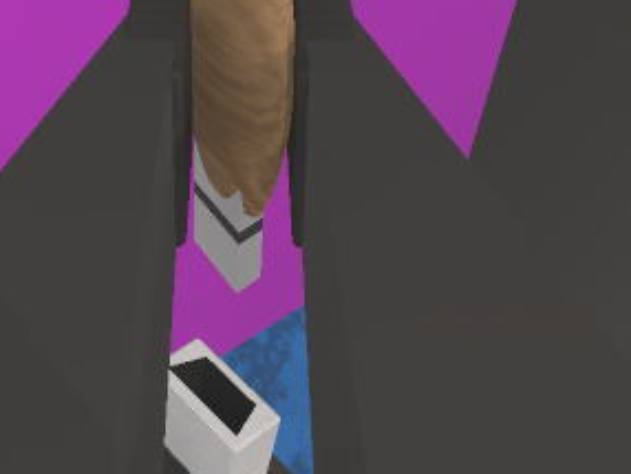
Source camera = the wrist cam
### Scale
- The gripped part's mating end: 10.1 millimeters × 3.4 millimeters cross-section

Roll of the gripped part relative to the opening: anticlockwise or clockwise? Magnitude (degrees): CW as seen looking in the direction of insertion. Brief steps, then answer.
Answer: Across its leading end, its midline runs from (215, 266) to (242, 258)
Matched to the opening, that would run from (217, 268) to (239, 255)
So it's rolled about 16° clockwise
Answer: clockwise, 16°

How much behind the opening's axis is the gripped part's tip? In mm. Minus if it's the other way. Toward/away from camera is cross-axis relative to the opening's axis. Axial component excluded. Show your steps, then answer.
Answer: Leading end at (228, 262), opening at (216, 390)
Gap along the axis ≈ 18.5 mm
Pushed straight in, it lands at (208, 372)
Its miss has a component of 16.0 px away from the viewer
Scale that way ≈ 7.15 px/mm
Offset = 16.0 / 7.15 = 2.2 mm
Answer: +2.2

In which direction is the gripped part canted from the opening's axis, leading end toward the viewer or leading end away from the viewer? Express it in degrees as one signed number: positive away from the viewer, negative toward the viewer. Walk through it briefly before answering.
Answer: Leading end at (228, 262)
20 mm back along its center line: (233, 100)
If it were straight, that would be at (255, 119)
The difference has a component of 17.0 px away from the viewer
At about 6.54 px/mm, that's 17.0 / 6.54 = 2.6 mm
Its back end leans asin(2.6 / 20) = 7° that way, so its leading end points toward the viewer
Answer: -7
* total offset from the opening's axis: 2.6 mm
